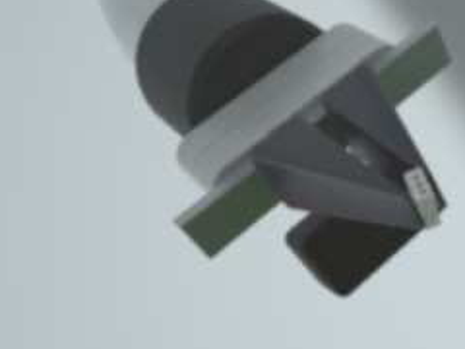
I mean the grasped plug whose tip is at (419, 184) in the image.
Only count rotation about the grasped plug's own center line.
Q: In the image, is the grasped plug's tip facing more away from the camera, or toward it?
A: toward

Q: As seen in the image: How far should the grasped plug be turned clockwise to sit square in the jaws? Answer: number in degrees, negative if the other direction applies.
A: -19.5

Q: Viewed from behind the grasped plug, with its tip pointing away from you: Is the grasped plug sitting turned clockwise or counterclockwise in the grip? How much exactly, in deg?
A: counterclockwise, 19.5°

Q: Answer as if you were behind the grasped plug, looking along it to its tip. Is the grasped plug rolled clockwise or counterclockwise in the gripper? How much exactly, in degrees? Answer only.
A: counterclockwise, 19.5°

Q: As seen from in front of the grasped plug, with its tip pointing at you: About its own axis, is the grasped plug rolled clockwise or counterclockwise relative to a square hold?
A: clockwise
